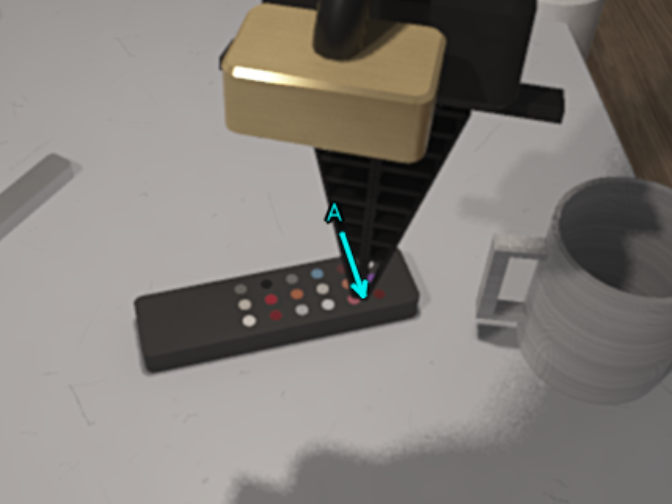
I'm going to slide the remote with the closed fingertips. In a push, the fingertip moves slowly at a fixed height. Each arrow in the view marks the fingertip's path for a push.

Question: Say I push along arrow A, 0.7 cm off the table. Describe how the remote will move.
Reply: It slides, and turns clockwise by about 15° (seen from above).
